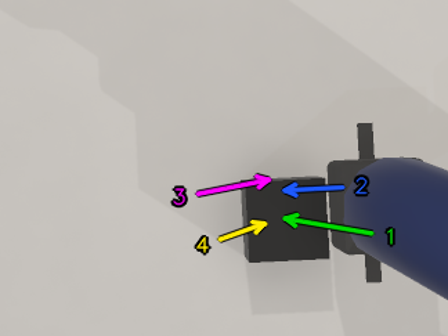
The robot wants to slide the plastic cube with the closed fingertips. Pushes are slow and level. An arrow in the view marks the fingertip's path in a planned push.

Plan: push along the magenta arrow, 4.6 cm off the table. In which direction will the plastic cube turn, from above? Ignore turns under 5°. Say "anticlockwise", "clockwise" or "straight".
clockwise
